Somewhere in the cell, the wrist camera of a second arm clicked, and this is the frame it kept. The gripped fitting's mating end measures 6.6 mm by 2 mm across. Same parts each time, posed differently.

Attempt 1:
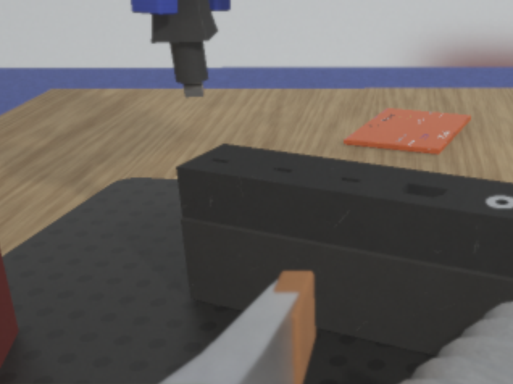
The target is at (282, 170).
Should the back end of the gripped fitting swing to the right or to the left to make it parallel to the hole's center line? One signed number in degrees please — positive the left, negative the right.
-2.1

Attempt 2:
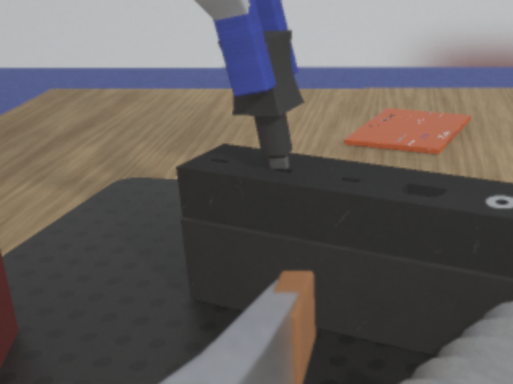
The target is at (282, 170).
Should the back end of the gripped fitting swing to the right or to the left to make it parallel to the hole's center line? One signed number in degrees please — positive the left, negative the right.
-6.2

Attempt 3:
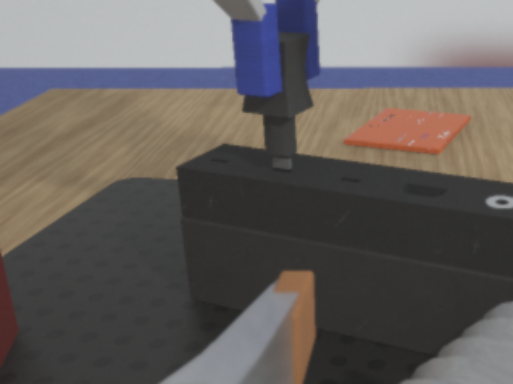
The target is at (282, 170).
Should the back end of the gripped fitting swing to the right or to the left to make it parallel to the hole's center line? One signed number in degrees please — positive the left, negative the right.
0.0

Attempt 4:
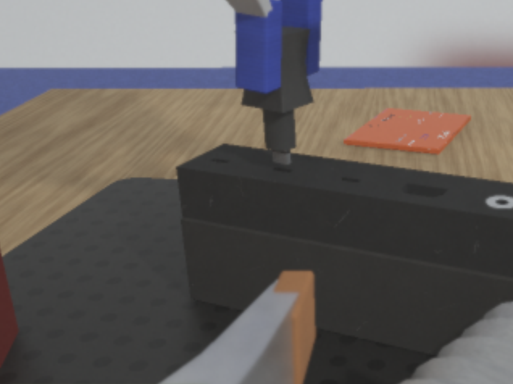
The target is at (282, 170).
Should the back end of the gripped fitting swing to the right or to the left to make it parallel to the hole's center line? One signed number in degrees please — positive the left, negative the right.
0.0
